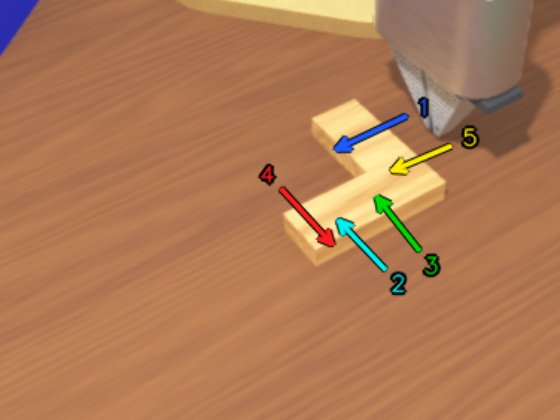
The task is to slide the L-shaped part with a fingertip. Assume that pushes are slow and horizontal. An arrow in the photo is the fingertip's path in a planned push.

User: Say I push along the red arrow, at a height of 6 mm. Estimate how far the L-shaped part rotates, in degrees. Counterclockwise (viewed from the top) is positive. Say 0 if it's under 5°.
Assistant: 32
